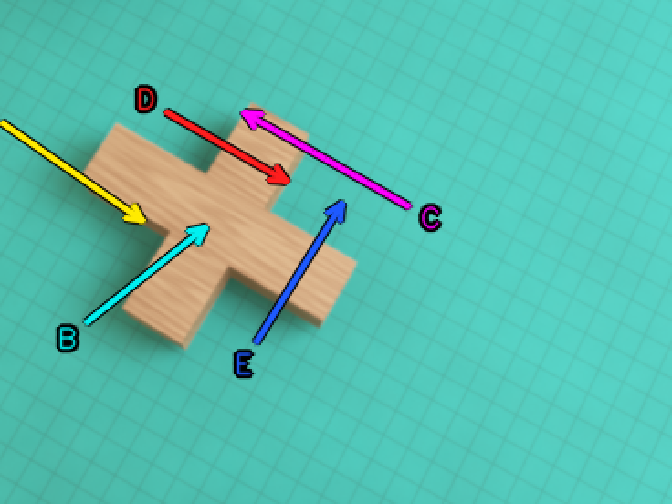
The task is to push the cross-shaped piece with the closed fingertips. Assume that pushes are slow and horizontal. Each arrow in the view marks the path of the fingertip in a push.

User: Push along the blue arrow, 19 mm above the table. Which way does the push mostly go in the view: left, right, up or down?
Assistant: up

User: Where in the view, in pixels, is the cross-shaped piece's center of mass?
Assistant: (218, 226)

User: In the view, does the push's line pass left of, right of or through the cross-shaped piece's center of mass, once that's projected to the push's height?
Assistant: Right of it

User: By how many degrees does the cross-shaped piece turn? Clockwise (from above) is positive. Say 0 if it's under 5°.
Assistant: -49
